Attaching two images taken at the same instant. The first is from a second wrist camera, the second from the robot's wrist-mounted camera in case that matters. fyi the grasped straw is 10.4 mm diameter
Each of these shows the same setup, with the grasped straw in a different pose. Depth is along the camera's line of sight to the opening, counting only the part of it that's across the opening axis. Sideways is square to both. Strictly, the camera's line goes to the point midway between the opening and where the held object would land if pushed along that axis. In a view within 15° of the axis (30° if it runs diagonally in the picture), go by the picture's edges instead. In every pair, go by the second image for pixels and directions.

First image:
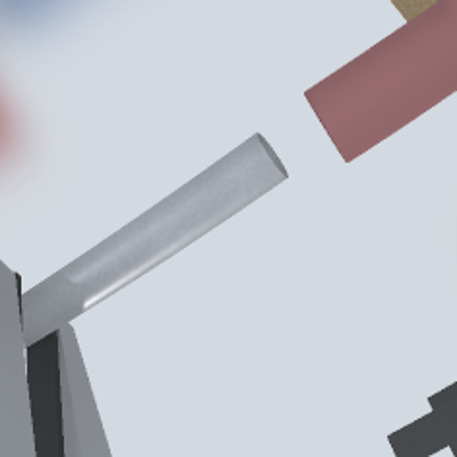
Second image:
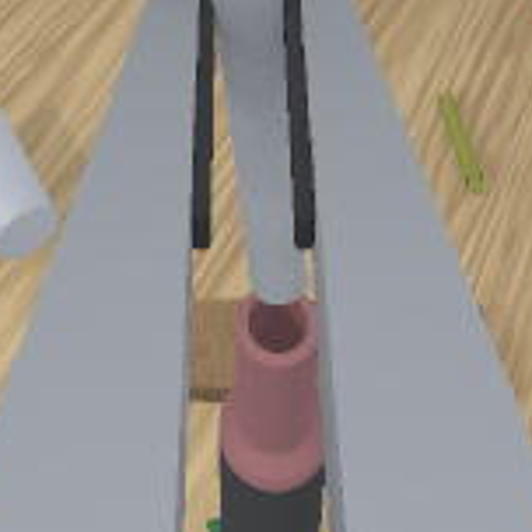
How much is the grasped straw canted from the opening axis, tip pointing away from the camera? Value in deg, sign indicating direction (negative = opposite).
-1
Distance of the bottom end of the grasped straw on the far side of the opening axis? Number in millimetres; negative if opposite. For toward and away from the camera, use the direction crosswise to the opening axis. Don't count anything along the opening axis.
2
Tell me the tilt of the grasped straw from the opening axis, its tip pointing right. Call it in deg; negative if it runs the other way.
5
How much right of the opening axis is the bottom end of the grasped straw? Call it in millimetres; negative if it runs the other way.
0

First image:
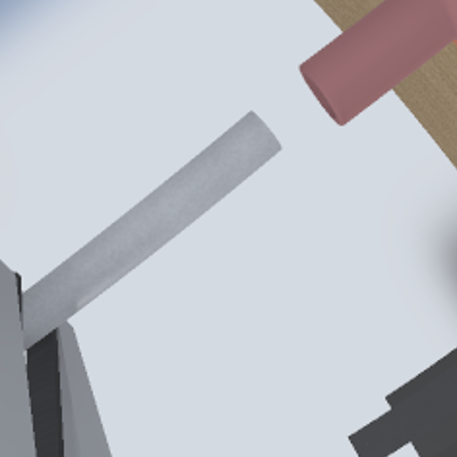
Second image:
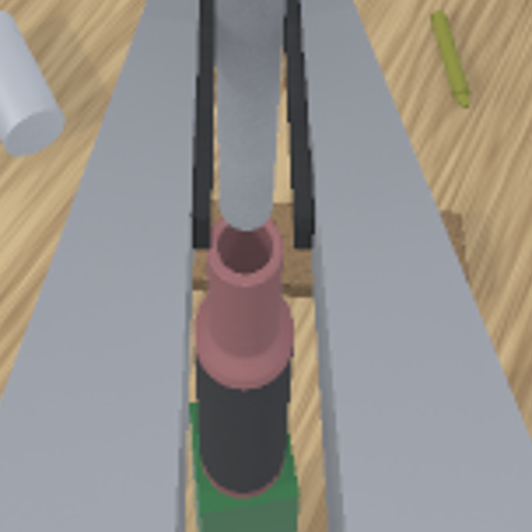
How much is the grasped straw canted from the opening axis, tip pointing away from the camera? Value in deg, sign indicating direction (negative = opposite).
6
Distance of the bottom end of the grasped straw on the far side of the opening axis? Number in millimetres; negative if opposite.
2
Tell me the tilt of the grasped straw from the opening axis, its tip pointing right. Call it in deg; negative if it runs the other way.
0
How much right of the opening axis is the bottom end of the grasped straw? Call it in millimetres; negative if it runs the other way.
0

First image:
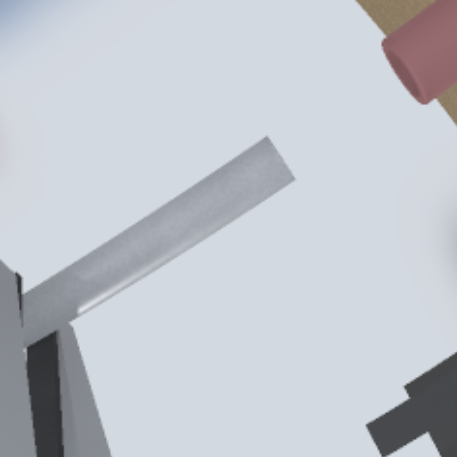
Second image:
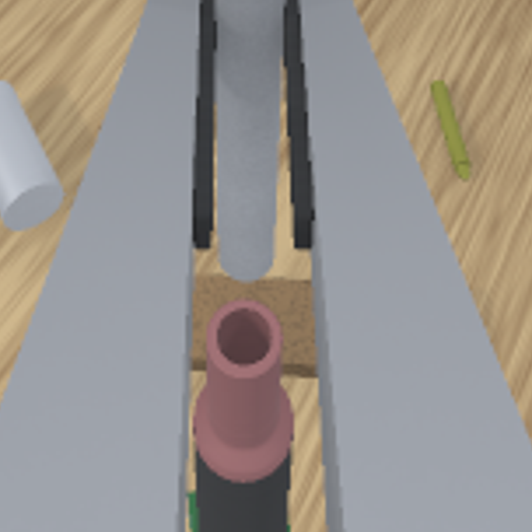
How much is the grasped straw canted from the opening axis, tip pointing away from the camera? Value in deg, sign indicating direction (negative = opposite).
0
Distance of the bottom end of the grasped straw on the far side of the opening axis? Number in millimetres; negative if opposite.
0
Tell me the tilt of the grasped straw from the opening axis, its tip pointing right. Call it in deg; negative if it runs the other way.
0
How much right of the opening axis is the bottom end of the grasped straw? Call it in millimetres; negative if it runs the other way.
0

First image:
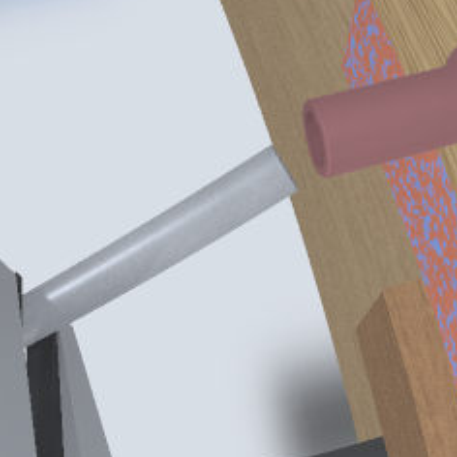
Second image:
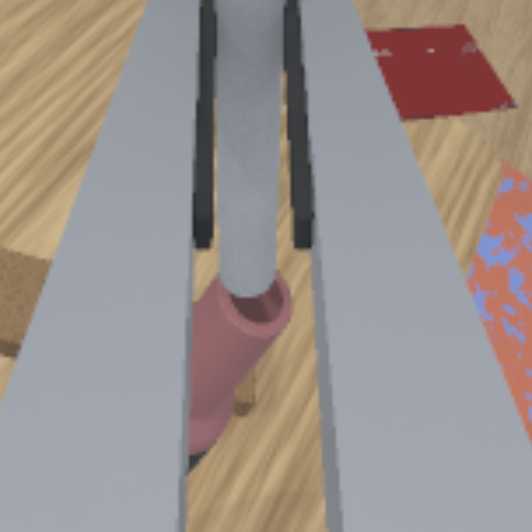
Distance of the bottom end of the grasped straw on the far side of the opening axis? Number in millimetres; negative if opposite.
-3
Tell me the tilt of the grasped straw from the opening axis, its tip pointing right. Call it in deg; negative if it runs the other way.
19
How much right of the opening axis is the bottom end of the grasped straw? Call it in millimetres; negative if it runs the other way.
-4

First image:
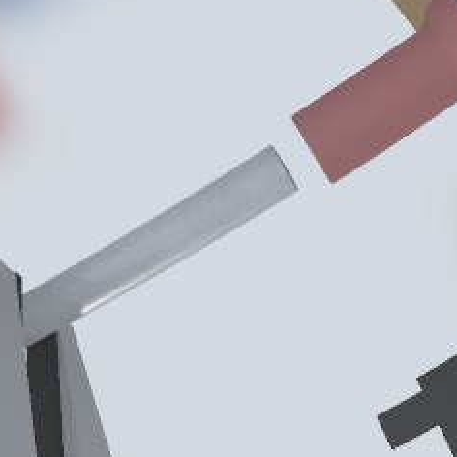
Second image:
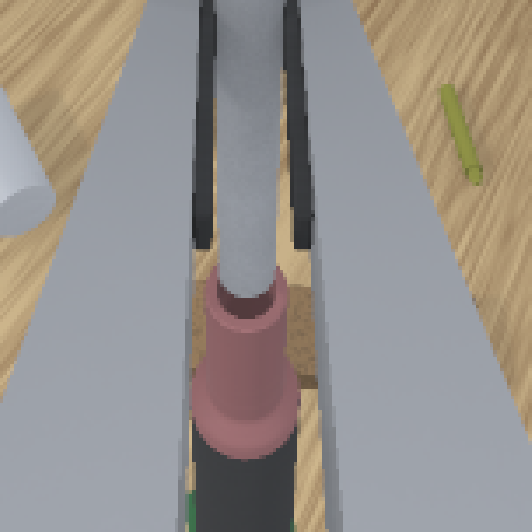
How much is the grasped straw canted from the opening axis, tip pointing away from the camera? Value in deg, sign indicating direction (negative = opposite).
0
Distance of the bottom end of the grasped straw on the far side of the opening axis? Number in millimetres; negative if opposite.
0
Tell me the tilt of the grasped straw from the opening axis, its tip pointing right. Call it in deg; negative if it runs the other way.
0
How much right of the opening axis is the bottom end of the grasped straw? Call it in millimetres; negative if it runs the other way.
0
